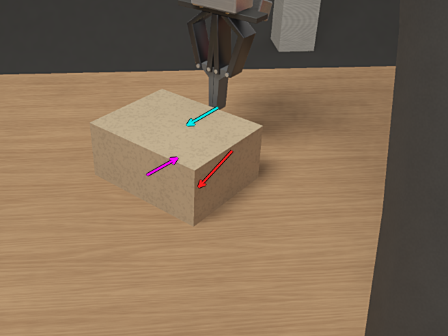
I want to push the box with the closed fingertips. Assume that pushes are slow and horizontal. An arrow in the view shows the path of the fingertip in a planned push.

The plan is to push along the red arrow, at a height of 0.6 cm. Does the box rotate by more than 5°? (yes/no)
yes
